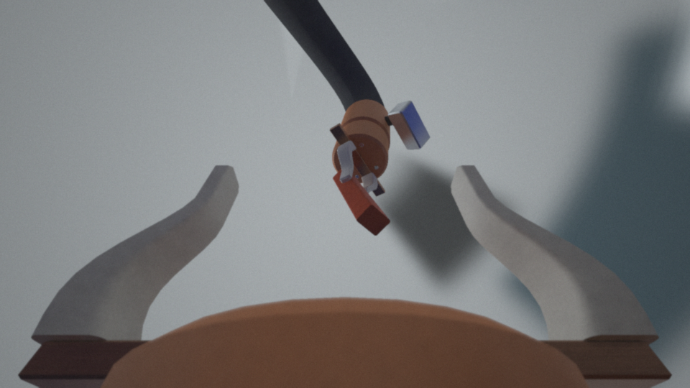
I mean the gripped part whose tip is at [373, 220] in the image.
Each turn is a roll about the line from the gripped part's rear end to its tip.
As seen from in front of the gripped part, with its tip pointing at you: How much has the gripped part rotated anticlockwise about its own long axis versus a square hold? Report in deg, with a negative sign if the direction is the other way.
11
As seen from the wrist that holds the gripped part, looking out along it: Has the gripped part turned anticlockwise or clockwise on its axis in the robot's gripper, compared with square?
Clockwise
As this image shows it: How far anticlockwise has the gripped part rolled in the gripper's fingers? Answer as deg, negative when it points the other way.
11
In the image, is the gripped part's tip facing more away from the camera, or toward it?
Toward
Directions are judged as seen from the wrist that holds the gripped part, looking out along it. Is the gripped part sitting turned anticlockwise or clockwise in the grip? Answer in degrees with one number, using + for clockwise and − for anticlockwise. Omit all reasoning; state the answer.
11
